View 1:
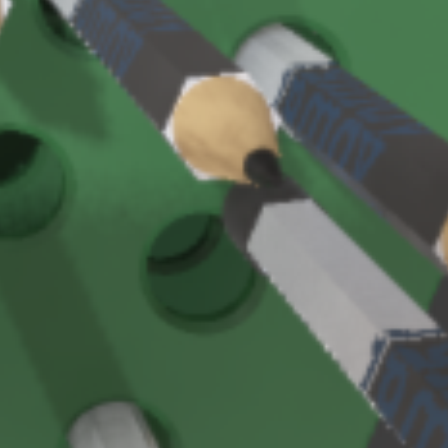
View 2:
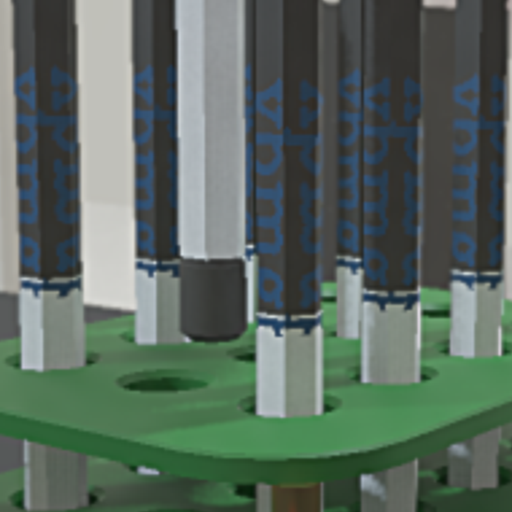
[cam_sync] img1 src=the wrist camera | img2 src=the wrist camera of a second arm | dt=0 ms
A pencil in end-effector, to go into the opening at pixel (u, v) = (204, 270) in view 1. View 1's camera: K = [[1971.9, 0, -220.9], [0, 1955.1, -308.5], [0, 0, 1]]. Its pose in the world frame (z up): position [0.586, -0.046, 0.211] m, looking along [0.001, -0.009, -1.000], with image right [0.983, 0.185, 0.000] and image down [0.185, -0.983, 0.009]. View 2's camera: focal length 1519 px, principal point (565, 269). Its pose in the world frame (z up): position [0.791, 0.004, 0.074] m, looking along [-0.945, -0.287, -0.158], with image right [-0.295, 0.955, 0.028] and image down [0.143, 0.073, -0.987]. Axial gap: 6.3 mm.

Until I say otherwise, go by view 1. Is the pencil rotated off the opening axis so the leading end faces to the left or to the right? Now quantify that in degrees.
0.0°
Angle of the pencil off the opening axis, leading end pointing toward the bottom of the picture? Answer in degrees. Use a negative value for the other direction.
0.0
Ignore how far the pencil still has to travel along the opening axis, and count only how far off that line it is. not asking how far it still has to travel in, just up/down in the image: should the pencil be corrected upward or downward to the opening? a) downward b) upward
a
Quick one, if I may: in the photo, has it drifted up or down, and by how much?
Up, 7.4 mm
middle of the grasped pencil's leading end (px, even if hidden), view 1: (263, 209)
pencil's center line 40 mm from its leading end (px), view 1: (407, 369)
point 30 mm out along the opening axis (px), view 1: (288, 389)
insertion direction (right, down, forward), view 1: [0.00, -0.01, 1.00]
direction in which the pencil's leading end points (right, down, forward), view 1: [0.00, -0.01, 1.00]
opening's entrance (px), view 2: (165, 380)
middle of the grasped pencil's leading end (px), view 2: (213, 338)
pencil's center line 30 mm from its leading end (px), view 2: (211, 78)
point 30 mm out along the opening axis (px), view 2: (162, 130)
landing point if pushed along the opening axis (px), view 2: (214, 391)
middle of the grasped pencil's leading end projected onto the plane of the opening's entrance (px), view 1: (246, 191)
